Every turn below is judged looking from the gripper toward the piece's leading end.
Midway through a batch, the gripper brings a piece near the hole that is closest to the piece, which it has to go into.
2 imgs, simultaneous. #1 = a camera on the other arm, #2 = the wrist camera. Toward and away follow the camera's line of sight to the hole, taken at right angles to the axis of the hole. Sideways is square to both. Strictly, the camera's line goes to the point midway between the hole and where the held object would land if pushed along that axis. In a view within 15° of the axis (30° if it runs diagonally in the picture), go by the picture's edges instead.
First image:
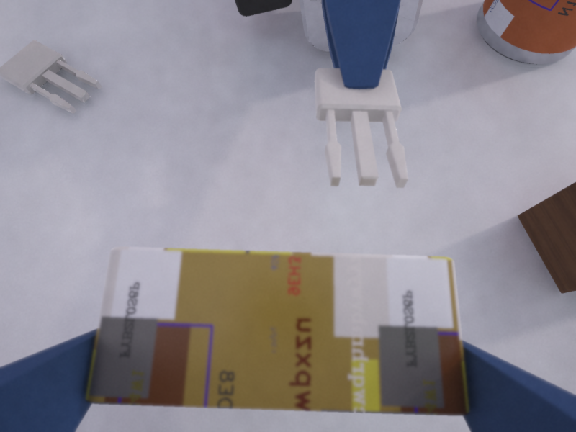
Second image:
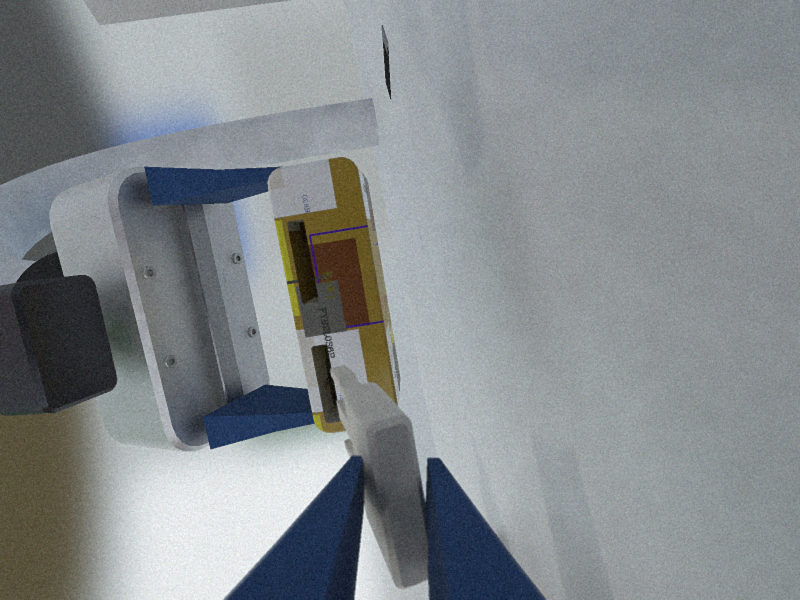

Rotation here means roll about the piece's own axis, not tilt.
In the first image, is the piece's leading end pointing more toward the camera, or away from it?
Toward
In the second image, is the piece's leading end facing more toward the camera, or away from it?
Away
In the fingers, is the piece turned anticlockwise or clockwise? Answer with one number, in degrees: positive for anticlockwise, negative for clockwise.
11.2
